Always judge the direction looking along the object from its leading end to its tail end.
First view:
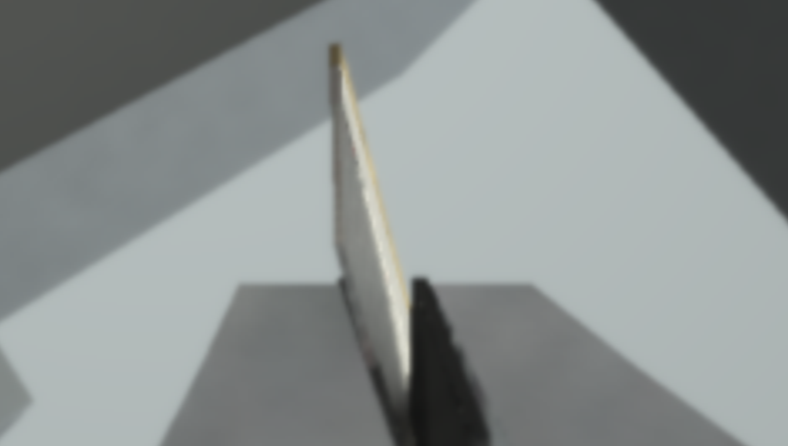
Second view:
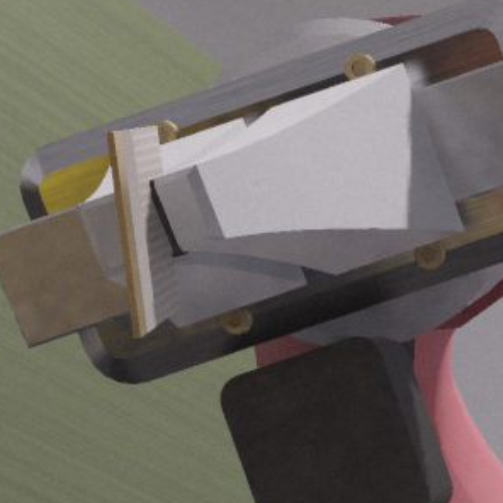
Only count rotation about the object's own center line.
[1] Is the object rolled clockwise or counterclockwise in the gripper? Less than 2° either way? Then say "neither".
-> Clockwise
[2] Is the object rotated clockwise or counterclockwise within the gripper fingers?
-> Clockwise
